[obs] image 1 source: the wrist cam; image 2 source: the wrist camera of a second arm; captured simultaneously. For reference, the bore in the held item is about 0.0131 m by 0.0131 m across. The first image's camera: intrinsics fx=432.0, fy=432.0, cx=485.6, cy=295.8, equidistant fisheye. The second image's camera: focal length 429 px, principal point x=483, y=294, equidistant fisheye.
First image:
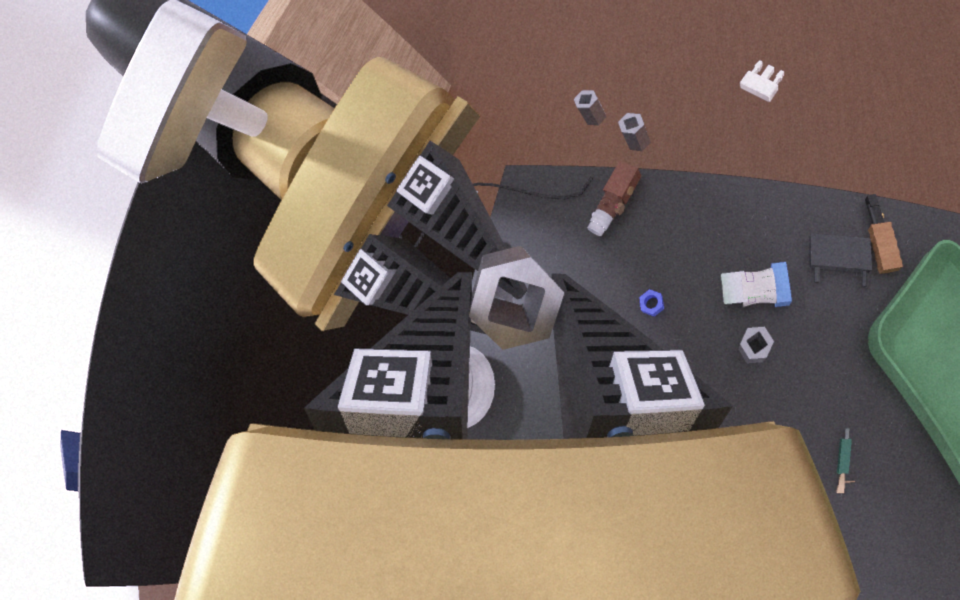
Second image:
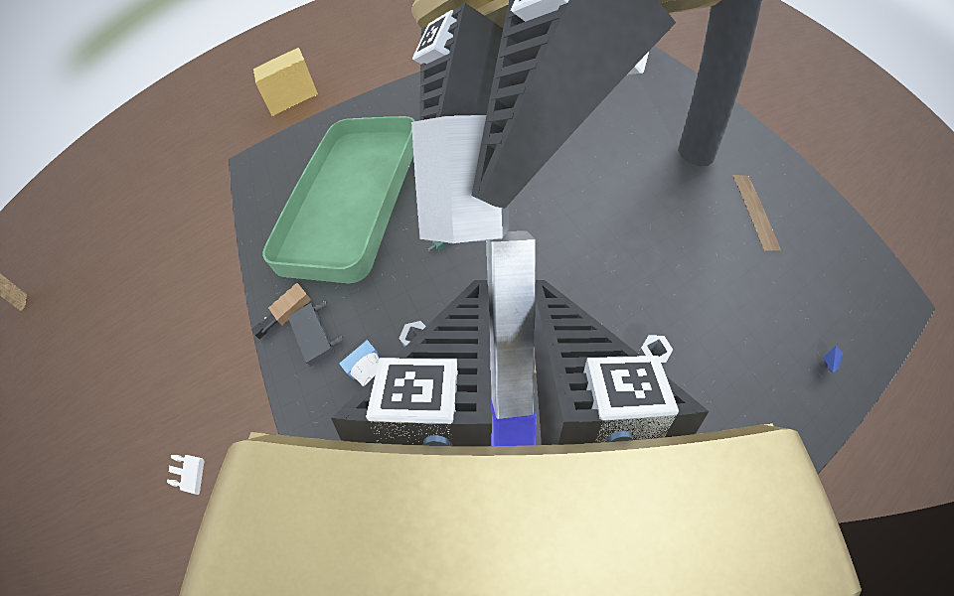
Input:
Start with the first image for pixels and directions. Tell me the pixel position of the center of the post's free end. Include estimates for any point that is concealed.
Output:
x=490, y=312

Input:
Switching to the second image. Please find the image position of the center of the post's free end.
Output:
x=509, y=236

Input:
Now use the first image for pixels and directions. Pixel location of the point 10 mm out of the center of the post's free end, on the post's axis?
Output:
x=490, y=319

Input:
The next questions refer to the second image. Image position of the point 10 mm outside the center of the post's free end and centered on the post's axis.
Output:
x=508, y=202

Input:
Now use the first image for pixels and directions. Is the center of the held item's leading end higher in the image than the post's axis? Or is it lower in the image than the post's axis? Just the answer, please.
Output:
higher

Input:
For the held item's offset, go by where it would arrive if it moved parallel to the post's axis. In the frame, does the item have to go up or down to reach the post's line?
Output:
It has to go down in the frame.

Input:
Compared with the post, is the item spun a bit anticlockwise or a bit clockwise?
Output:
anticlockwise

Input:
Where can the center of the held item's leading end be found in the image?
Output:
x=509, y=282

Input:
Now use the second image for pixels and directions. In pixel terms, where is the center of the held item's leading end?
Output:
x=465, y=234

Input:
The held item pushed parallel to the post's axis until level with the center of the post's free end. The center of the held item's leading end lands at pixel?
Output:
x=466, y=238

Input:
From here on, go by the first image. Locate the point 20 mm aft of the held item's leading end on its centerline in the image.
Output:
x=513, y=294

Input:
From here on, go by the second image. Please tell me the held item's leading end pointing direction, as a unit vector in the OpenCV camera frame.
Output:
[0.05, 0.95, 0.32]

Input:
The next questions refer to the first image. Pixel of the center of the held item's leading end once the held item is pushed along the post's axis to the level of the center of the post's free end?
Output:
x=509, y=282

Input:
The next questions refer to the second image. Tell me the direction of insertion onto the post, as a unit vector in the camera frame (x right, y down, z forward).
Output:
[0.04, 0.94, 0.34]

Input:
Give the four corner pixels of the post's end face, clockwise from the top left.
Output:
x=485, y=232, x=526, y=230, x=536, y=239, x=491, y=242

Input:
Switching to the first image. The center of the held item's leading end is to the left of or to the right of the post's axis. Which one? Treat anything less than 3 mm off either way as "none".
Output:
right
